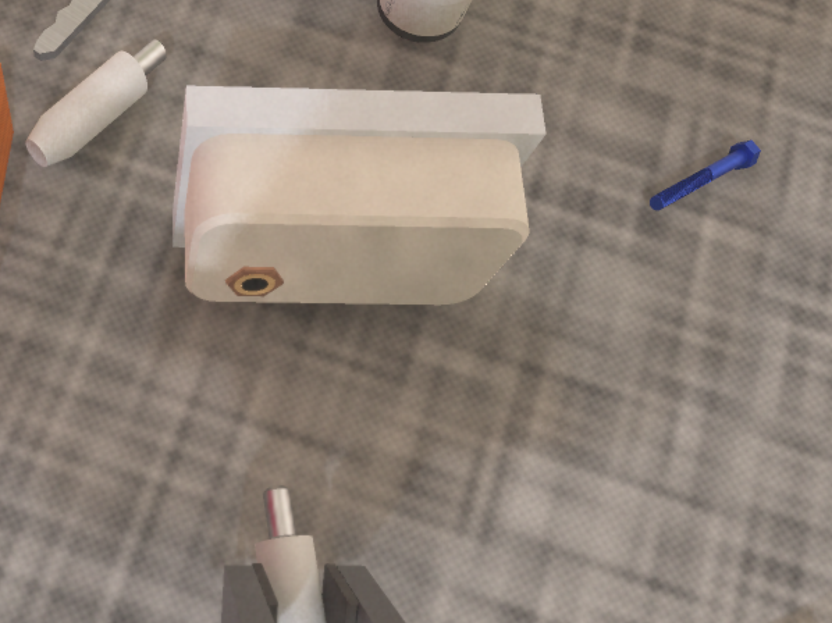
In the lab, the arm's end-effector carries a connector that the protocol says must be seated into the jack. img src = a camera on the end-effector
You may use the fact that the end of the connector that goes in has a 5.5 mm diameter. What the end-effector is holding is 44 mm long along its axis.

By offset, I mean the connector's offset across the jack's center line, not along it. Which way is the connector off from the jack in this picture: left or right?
right
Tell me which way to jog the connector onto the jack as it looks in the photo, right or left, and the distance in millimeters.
Left, 3 millimeters
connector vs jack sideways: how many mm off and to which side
3 mm, right
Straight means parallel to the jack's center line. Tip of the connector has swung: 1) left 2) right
1
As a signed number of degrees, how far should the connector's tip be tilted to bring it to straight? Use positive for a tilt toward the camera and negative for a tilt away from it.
-3°
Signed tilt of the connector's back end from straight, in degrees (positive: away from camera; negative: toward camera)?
+3°
